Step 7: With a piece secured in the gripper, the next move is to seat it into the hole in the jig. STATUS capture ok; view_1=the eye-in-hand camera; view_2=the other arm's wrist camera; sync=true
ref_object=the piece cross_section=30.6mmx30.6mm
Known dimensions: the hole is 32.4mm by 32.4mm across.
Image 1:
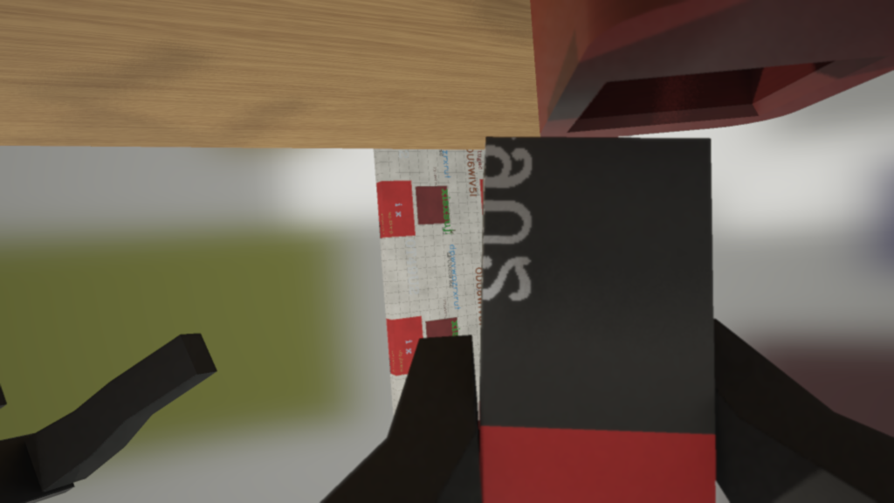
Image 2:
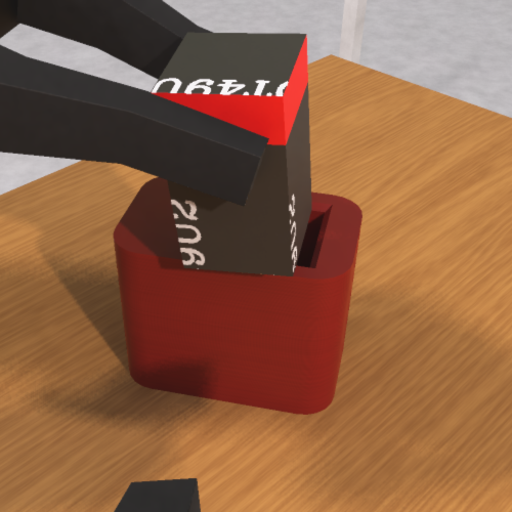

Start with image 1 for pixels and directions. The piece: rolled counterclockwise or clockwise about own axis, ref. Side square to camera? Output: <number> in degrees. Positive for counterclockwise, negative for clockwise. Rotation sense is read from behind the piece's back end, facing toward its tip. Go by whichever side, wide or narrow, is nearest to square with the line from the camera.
-9
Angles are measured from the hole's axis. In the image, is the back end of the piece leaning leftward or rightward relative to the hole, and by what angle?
Leftward, 4°
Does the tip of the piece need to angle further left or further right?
Further left
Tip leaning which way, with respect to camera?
Away from the camera.
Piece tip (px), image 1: (578, 162)
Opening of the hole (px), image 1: (695, 101)
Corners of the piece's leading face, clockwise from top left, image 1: (485, 136), (711, 137), (647, 181), (483, 179)
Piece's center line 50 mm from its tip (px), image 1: (576, 477)
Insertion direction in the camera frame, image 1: [-0.07, -1.00, -0.01]
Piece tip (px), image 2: (249, 237)
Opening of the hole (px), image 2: (266, 226)
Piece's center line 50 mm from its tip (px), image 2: (232, 68)
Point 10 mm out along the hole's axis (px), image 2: (267, 198)
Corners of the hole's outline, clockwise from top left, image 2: (228, 194), (325, 206), (309, 263), (202, 248)
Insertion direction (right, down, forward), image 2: [-0.02, 0.73, 0.69]
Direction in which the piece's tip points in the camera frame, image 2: [0.09, 0.68, 0.73]
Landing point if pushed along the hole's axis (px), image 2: (249, 261)
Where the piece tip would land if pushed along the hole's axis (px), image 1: (574, 111)
